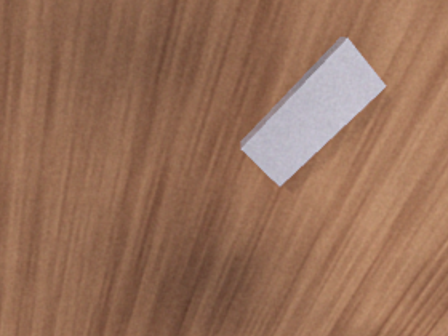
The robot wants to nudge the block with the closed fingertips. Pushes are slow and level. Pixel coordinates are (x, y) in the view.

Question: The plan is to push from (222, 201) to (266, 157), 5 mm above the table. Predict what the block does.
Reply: It slides along with almost no turn.
